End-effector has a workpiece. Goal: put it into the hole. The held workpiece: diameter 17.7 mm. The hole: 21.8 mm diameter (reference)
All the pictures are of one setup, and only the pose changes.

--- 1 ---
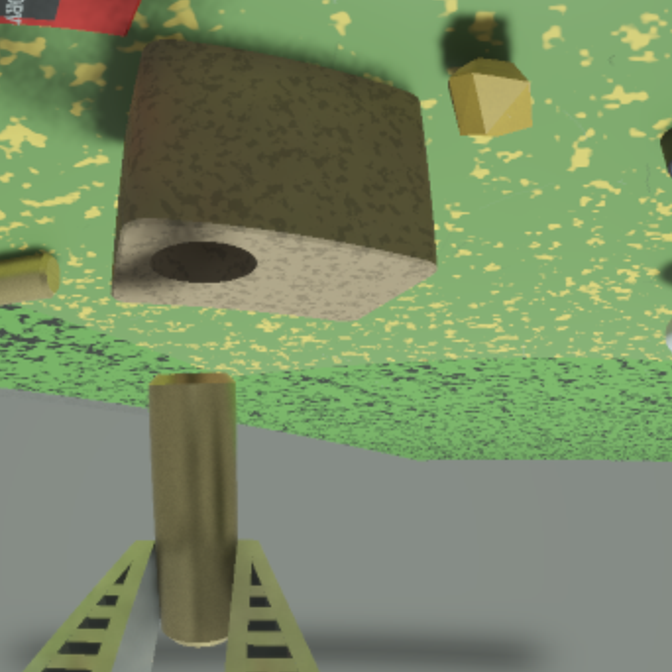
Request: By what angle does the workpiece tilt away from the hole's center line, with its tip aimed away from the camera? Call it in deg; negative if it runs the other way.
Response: -13

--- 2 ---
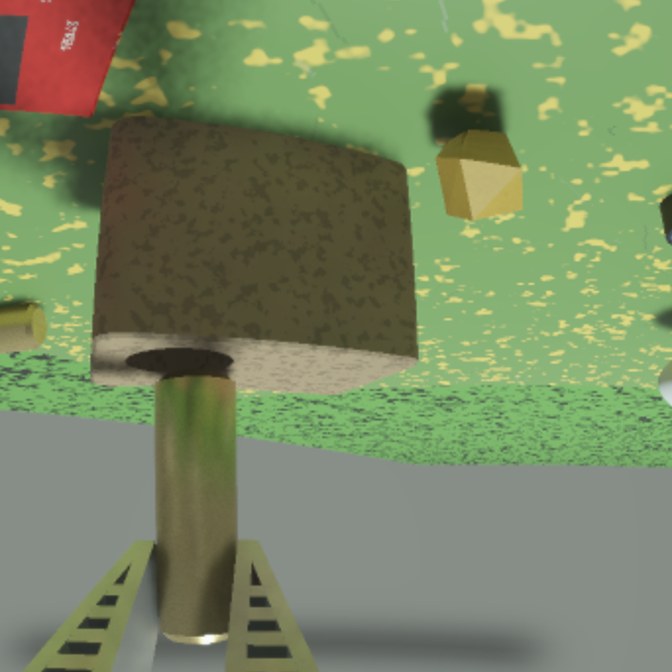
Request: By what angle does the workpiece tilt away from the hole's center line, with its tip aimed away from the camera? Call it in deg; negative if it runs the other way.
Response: 1
